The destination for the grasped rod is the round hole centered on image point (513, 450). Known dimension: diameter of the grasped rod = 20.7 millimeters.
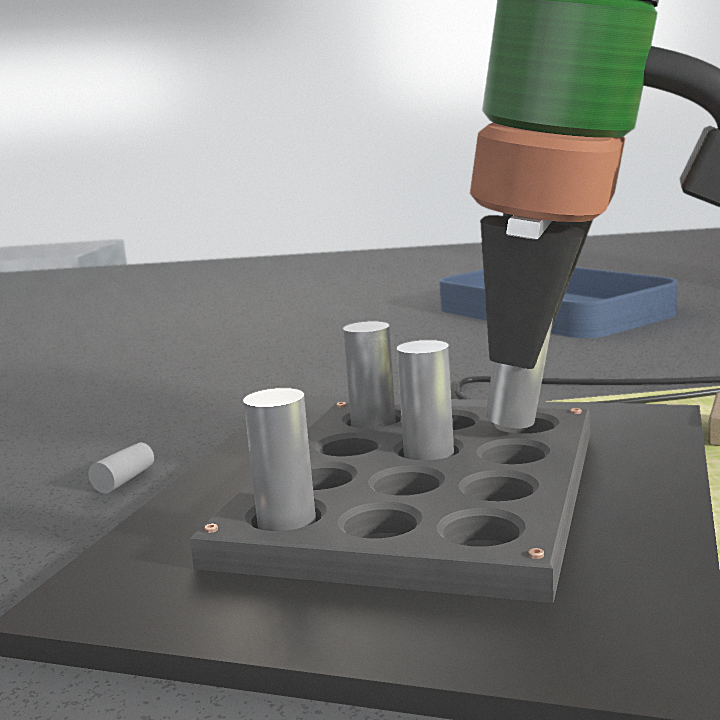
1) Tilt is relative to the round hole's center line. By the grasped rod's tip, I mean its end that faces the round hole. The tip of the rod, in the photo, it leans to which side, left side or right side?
left
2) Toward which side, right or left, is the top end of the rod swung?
right
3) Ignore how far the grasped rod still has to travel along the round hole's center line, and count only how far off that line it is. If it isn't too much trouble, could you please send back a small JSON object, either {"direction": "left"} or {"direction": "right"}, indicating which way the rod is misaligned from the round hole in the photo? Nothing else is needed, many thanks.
{"direction": "left"}
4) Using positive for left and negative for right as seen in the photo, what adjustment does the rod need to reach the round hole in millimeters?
-1 mm
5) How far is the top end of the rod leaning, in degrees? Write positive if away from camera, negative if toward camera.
-5°
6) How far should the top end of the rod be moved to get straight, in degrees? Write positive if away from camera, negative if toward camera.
+5°
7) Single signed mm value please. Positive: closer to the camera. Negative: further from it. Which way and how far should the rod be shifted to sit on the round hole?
21
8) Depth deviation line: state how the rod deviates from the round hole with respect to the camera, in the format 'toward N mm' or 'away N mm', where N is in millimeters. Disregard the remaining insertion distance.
away 21 mm
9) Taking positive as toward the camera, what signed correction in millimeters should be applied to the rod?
+21 mm
